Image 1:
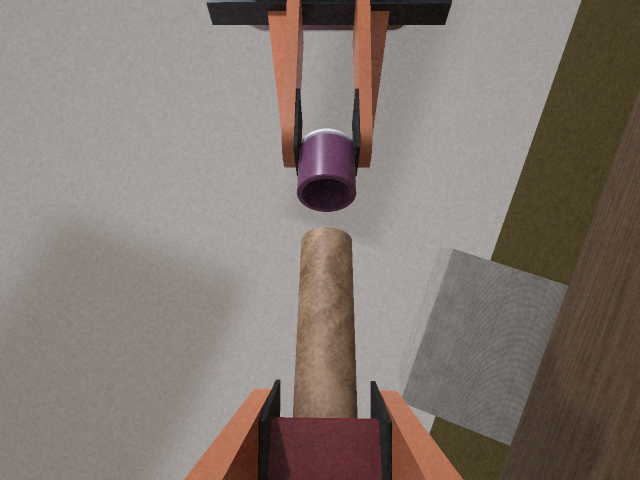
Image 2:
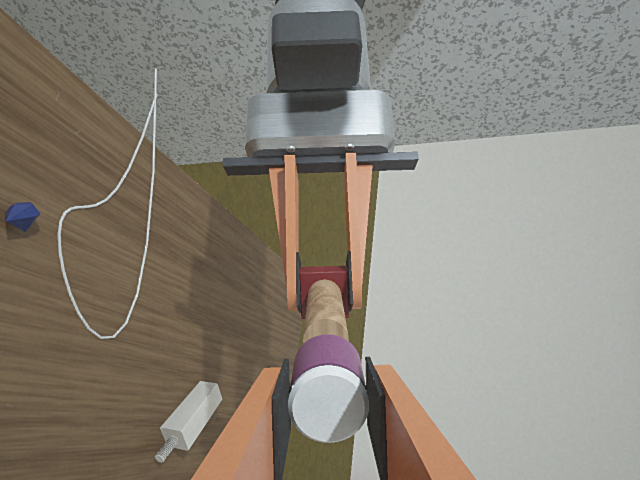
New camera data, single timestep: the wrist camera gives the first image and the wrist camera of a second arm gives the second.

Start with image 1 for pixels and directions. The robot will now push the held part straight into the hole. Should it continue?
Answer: Yes. It's lined up and straight, so guide it straight in.
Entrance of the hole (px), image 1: (326, 194)
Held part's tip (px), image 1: (326, 241)
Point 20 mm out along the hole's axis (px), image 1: (325, 239)
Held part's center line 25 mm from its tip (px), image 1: (326, 307)
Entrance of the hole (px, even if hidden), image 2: (327, 365)
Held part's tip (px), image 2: (326, 340)
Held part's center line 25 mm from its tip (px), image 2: (325, 318)
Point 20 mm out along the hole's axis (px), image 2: (326, 341)
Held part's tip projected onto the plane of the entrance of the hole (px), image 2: (326, 366)
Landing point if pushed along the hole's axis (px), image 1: (327, 195)
